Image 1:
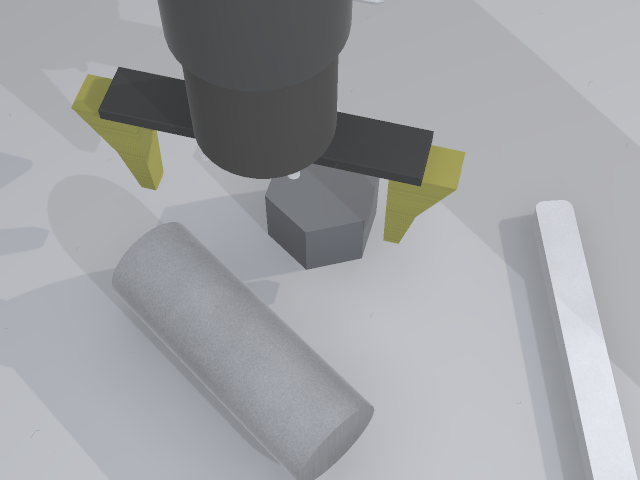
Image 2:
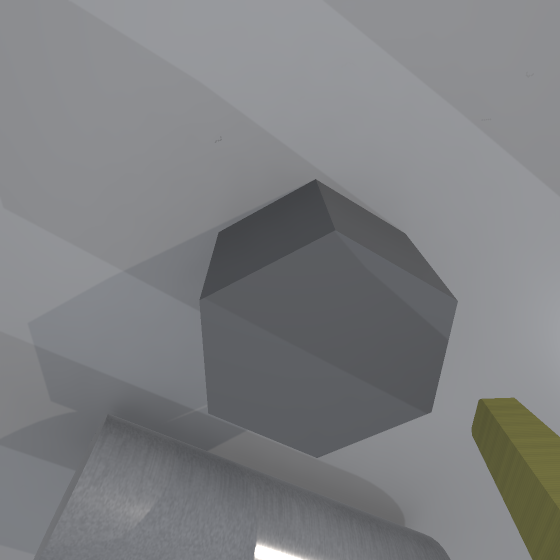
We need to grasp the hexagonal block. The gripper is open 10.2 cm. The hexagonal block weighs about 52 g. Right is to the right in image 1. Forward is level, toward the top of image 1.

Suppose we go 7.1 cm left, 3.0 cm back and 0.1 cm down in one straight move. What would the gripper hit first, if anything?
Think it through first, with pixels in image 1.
Path of the gripper's tip: (271, 206) to (100, 267)
Height above the table: 3.1 cm to 3.0 cm
After 6.1 cm, a finger hits the steel rod at (249, 289).
Answer: The steel rod
